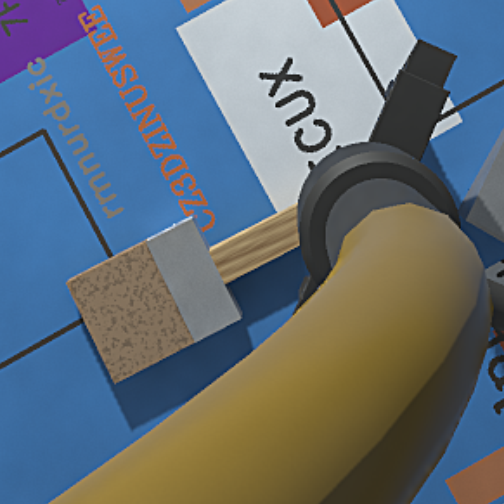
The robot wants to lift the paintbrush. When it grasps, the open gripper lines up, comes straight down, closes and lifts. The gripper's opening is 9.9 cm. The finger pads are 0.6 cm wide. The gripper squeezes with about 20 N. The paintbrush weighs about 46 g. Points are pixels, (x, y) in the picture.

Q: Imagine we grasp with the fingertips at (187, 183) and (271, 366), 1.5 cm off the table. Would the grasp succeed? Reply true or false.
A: false
